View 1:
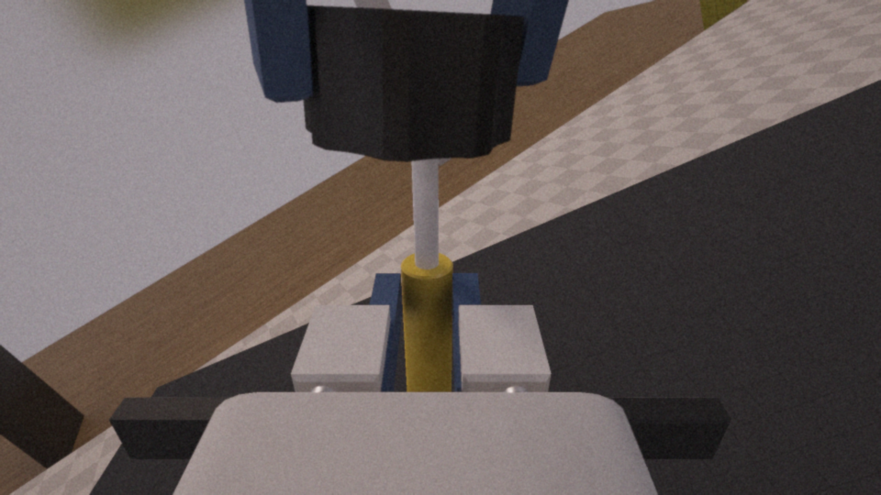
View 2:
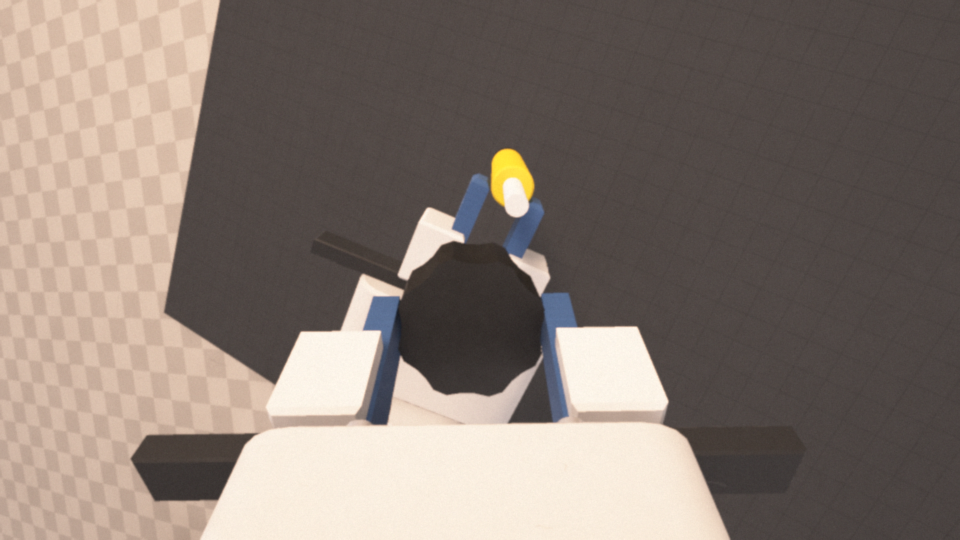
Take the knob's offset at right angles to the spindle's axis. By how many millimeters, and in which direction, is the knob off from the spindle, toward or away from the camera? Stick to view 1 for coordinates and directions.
27.4 mm toward the camera
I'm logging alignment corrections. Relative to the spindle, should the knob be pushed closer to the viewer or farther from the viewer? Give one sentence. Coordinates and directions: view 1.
It should be pushed farther from the viewer.
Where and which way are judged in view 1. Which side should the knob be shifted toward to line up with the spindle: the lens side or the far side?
the far side
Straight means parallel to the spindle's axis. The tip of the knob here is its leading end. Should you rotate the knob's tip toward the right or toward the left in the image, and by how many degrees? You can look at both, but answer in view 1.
Toward the right, 3°
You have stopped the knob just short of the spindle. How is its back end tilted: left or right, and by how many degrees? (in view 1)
Right, 3°
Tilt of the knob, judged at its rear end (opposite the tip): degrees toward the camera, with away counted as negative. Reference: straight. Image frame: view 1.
-3°
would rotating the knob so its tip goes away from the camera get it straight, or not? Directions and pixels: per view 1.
yes
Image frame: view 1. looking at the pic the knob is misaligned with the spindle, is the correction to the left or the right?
to the right
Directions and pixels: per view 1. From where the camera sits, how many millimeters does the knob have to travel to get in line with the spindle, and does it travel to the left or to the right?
3.2 mm, to the right
